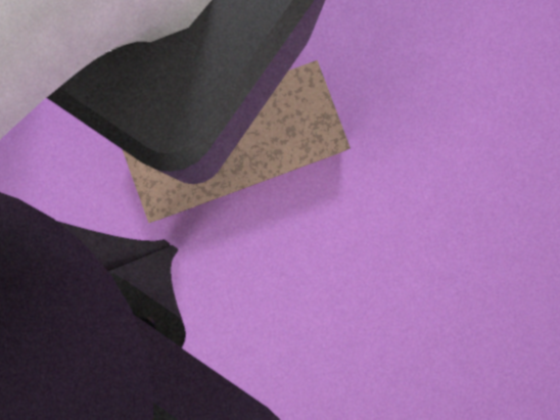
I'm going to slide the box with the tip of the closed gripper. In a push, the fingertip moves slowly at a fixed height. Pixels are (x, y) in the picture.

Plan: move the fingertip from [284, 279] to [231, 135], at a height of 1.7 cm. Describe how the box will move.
It slides along with almost no turn.

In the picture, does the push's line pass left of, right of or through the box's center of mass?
Through it

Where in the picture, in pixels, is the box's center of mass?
[235, 143]

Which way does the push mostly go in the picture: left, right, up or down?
up
